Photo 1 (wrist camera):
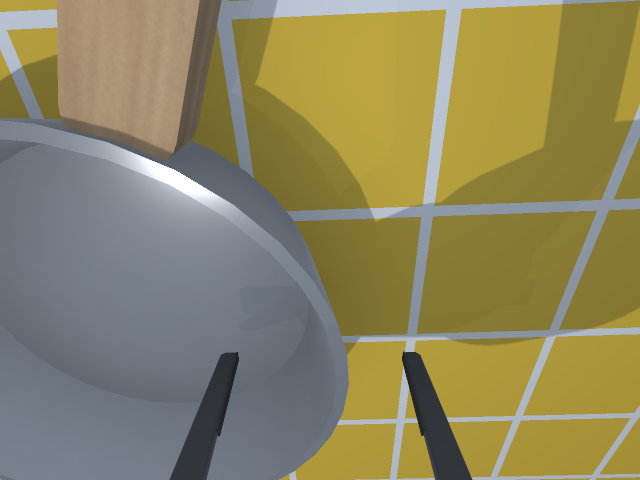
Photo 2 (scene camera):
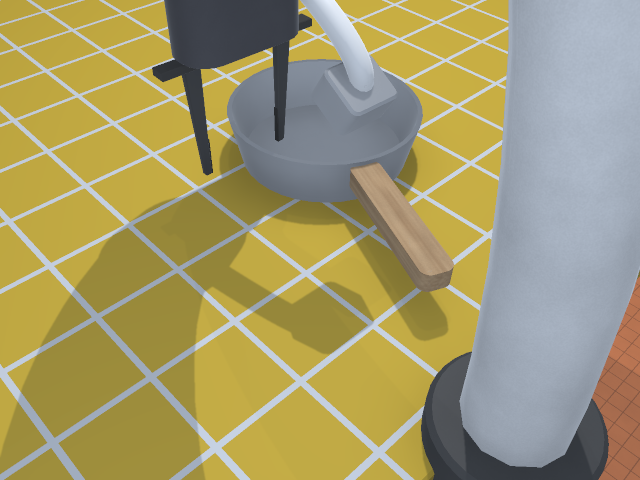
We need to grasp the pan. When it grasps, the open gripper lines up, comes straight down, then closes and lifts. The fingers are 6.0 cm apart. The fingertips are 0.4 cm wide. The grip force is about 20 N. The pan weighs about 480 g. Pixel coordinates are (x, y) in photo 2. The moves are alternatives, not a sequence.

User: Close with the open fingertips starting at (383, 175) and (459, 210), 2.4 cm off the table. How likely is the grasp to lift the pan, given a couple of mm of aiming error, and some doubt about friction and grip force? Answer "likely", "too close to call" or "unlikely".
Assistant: unlikely

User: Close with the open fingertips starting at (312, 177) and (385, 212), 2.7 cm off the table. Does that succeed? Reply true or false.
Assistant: false
